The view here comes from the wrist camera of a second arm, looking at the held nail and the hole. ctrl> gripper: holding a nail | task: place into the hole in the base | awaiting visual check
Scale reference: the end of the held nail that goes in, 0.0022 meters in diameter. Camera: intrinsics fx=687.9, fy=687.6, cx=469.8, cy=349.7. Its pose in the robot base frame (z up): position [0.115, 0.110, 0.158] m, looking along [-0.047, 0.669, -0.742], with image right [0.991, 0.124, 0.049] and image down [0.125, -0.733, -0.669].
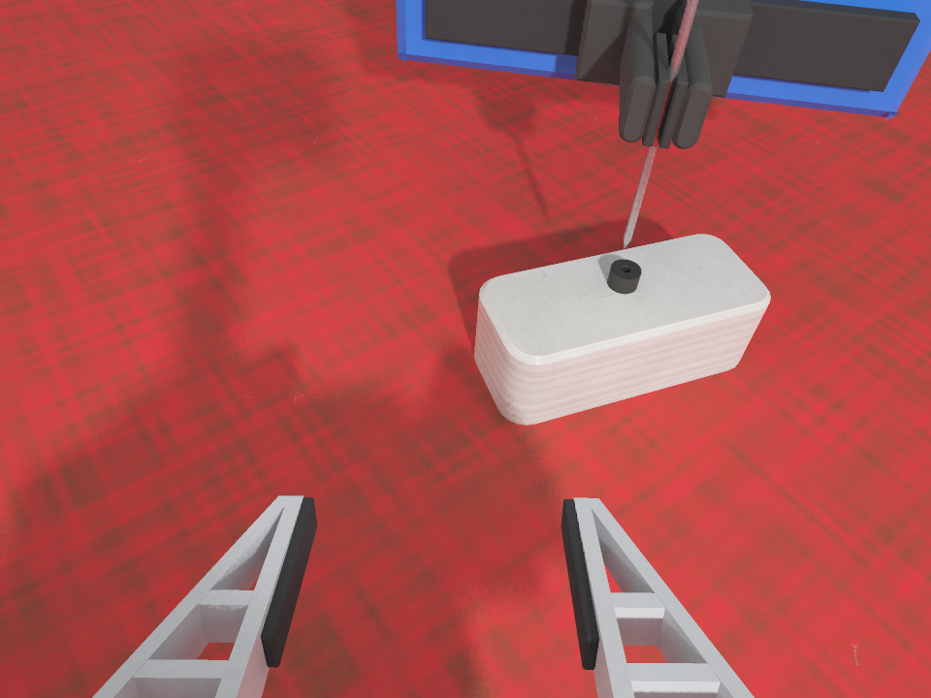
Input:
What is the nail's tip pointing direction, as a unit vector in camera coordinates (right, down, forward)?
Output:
[-0.05, 0.67, 0.74]
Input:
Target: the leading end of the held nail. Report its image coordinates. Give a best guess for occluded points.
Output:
x=624, y=248
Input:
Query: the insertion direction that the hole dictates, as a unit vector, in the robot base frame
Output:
[0.00, 0.00, -1.00]
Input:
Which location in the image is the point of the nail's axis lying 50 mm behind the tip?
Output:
x=673, y=70
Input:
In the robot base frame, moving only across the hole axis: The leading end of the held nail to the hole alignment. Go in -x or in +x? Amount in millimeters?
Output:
+x, 2 mm
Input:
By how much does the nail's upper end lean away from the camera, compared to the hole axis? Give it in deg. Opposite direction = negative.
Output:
0
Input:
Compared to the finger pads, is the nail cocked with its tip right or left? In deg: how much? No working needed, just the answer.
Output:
0°
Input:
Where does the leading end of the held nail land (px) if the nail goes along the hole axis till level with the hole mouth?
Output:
x=619, y=265
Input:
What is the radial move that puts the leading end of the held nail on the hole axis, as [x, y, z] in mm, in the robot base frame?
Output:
[1.8, -1.2, 0.0]
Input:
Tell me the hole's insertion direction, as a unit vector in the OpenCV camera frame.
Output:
[-0.05, 0.67, 0.74]
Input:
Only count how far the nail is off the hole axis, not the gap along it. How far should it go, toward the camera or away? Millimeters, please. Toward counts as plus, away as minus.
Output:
+1 mm
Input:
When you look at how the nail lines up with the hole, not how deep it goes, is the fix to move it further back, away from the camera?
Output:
No
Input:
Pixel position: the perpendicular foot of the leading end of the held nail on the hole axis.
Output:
x=631, y=251
